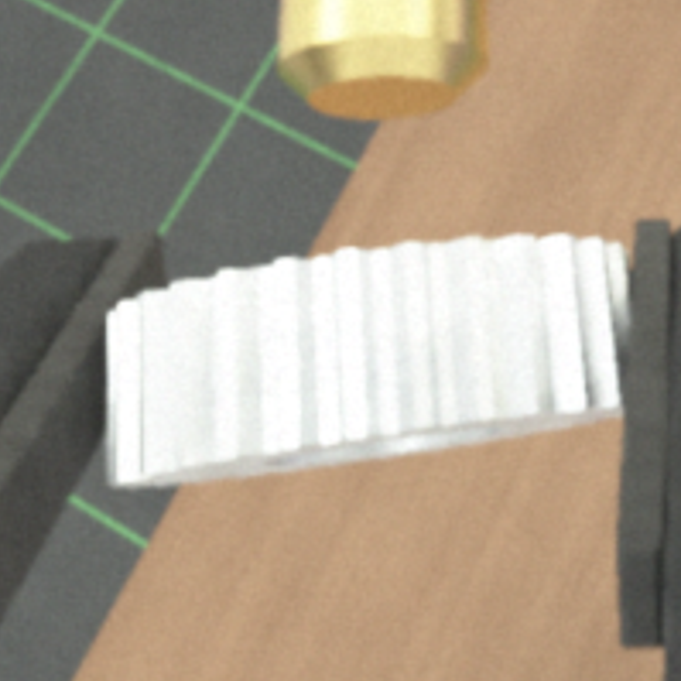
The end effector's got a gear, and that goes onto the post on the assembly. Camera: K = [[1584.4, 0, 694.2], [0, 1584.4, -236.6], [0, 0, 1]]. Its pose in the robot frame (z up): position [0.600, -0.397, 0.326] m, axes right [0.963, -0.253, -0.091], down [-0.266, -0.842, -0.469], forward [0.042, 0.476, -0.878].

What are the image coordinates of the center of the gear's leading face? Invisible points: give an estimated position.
[378, 287]

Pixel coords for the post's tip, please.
[384, 98]

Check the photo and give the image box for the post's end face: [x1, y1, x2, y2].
[308, 75, 458, 119]

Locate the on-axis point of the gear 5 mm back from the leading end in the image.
[383, 374]

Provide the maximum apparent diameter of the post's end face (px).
151 px

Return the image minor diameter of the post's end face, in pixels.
43 px

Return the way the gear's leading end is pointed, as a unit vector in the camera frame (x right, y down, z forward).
[-0.14, -0.90, 0.41]

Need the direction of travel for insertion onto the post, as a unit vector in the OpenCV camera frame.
[-0.08, -0.88, 0.47]

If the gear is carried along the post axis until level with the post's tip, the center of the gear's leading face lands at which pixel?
[380, 89]

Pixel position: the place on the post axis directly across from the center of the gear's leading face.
[381, 292]

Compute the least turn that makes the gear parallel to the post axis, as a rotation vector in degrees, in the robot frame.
[-4, 1, -3]

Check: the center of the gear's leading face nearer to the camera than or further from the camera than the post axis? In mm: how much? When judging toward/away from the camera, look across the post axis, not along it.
Nearer, 1.9 mm

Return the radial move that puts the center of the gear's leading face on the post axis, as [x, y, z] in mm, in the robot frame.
[-0.3, 0.1, -1.9]

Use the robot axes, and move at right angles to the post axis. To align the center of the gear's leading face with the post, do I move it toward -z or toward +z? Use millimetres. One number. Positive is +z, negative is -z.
-1.9

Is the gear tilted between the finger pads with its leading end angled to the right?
No

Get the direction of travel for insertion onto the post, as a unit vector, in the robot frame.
[0.18, 0.98, 0.01]

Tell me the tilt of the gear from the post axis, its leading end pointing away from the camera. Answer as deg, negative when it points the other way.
-3

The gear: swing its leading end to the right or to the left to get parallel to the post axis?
Right
